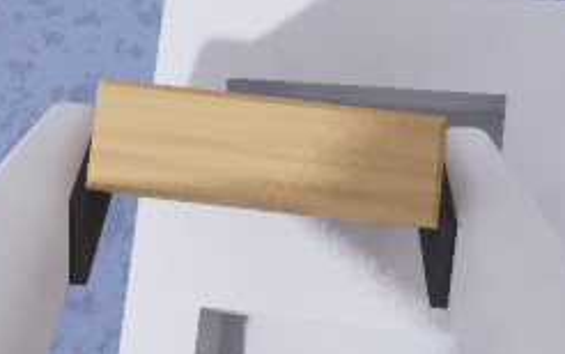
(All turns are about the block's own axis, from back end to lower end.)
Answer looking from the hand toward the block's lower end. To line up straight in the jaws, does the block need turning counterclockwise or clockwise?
counterclockwise
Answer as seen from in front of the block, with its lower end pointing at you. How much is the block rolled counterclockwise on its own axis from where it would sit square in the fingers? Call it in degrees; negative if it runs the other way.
+2.9
